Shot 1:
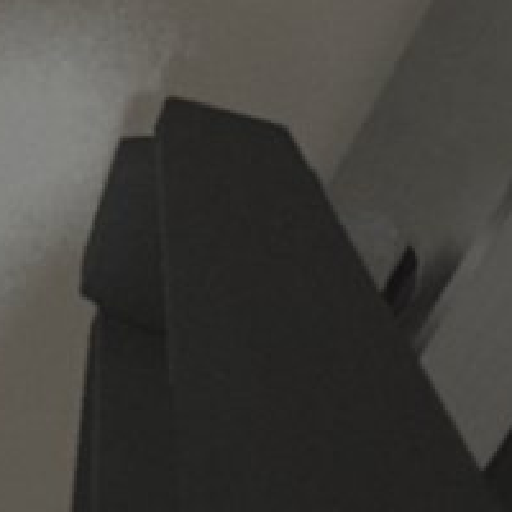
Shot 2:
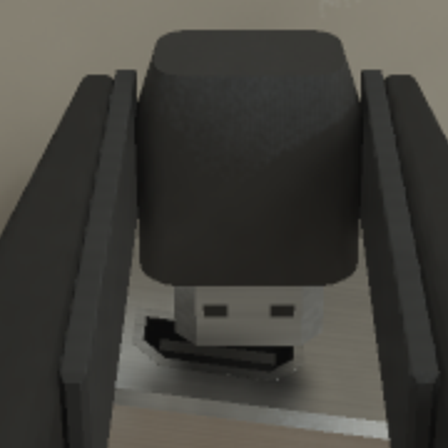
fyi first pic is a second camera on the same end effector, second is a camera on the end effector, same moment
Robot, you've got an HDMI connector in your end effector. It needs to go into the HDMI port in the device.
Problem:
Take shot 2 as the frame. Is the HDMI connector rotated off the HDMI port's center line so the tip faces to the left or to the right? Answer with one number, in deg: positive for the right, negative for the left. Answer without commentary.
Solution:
+9

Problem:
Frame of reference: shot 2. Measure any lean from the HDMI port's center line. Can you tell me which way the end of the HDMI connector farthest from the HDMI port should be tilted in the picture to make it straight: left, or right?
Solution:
Right

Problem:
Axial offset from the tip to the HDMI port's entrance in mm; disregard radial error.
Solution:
2.5 mm

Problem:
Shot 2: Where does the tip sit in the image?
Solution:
[248, 330]

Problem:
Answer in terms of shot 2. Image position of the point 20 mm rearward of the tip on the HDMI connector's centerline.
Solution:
[248, 153]

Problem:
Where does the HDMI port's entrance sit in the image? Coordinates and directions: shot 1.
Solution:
[384, 311]

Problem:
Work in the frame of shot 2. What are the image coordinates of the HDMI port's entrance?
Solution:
[218, 345]

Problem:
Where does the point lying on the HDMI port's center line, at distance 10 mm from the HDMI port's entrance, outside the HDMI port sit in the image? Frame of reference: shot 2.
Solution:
[233, 264]

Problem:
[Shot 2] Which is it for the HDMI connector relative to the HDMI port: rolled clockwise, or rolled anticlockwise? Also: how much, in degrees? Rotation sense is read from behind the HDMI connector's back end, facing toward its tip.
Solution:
anticlockwise, 1°

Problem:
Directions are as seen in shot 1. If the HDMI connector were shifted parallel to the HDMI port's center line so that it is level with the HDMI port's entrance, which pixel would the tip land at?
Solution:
[396, 294]

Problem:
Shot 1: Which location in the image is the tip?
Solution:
[375, 285]

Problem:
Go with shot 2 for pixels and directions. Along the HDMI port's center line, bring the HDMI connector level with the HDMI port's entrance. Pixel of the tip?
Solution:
[244, 350]

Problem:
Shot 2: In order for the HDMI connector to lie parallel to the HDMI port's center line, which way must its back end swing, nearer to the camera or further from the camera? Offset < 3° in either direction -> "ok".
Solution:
ok

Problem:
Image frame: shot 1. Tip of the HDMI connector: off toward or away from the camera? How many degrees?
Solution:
Toward, 6°
